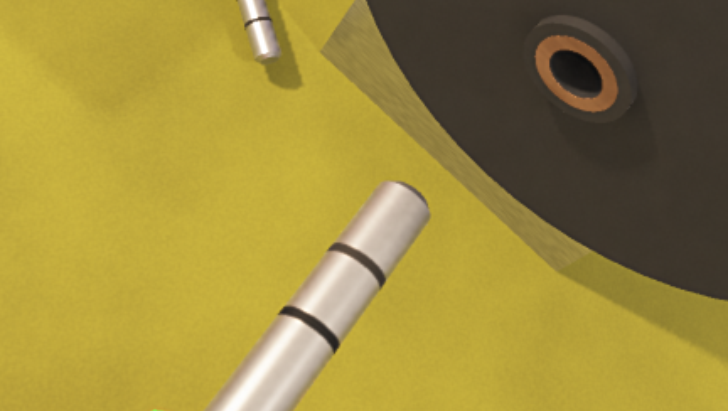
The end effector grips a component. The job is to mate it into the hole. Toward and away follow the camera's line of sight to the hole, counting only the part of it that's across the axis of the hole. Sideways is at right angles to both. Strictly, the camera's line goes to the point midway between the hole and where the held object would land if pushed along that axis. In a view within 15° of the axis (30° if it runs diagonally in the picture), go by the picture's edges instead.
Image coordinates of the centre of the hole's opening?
[575, 74]
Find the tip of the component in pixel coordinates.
[409, 195]
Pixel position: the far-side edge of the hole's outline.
[563, 88]
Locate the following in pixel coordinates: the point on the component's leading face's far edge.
[403, 202]
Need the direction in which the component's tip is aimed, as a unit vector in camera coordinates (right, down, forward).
[0.45, -0.67, 0.60]
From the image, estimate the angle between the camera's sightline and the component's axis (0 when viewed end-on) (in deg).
64.8
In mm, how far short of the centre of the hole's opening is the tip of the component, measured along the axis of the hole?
23 mm
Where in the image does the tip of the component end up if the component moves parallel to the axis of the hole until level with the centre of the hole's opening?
[528, 62]
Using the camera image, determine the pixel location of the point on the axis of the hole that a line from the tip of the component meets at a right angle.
[459, 213]
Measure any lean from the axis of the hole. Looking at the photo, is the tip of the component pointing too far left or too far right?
It's pointing too far left.
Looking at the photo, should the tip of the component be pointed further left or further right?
It should be pointed further right.
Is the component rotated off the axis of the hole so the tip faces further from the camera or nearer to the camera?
Nearer
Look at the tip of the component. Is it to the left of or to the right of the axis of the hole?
Left
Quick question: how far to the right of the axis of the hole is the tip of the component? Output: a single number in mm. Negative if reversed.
-5
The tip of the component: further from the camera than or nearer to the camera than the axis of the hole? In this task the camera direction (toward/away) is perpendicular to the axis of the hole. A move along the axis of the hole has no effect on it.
Further
